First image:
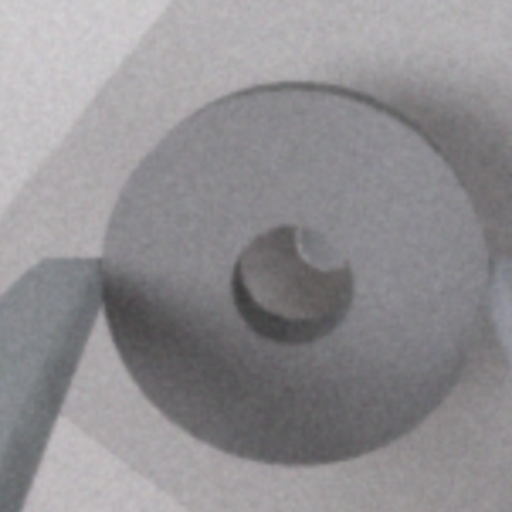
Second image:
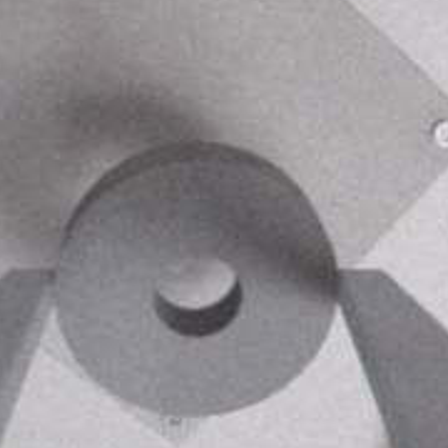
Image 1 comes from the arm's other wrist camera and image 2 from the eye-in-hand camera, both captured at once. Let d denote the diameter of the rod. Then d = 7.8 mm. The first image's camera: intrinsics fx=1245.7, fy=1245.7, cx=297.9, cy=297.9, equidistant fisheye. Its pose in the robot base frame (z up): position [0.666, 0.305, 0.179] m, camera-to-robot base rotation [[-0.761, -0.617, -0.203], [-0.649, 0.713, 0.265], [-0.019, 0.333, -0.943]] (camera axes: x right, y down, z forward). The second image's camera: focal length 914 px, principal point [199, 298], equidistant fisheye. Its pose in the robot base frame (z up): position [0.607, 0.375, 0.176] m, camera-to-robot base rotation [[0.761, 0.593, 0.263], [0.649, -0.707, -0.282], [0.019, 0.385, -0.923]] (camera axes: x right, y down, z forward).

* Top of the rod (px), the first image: [329, 241]
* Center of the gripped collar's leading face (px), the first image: [298, 263]
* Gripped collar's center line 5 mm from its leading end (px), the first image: [295, 275]
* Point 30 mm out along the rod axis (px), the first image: [330, 332]
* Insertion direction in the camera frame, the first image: [0.02, -0.33, 0.94]
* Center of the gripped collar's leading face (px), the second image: [194, 270]
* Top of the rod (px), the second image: [171, 251]
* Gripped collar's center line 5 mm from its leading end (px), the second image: [196, 284]
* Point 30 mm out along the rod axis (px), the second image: [169, 328]
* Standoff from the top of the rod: 8.8 mm
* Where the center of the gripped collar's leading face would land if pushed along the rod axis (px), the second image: [193, 250]
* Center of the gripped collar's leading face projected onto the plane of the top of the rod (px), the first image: [299, 240]

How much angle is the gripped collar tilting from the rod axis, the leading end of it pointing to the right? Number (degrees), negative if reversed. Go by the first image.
2

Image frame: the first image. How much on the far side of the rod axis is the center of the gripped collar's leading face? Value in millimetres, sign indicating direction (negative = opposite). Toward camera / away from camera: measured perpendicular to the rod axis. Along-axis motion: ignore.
0.1

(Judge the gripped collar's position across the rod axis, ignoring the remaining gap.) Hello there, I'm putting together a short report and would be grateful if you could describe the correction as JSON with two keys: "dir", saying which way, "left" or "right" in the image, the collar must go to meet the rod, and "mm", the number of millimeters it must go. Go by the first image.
{"dir": "right", "mm": 3.5}

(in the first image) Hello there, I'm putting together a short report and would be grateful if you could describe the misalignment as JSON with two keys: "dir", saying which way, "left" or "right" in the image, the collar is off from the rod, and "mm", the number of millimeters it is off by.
{"dir": "left", "mm": 3.5}

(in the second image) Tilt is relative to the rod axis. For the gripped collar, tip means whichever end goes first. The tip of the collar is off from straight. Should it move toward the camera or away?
away

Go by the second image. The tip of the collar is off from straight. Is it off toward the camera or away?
toward

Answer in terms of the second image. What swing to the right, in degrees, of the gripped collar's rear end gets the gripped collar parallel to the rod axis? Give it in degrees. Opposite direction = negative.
-2
